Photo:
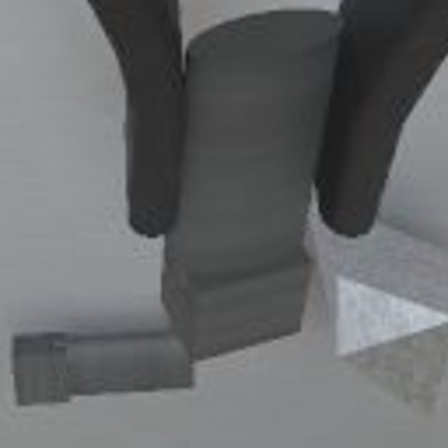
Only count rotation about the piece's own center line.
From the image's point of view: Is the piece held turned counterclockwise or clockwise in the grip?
counterclockwise
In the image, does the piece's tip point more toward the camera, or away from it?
away
